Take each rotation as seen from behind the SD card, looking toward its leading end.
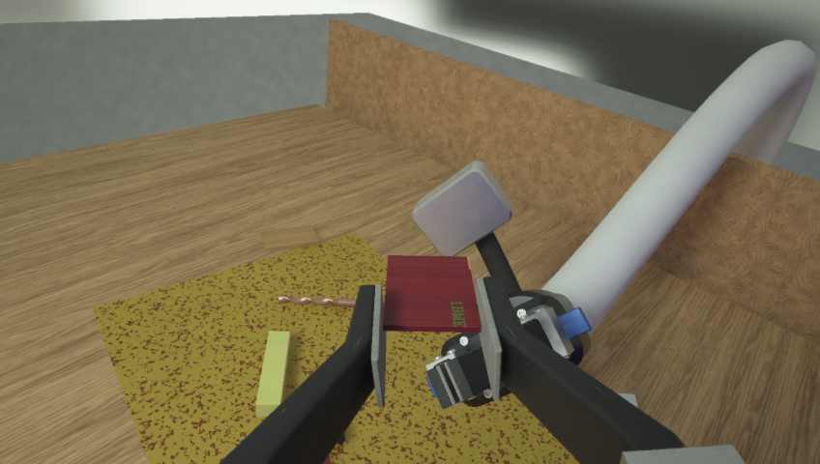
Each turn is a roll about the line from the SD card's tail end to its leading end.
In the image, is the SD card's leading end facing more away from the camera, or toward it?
away

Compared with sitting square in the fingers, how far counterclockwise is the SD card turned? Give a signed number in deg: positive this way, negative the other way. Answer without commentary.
-5
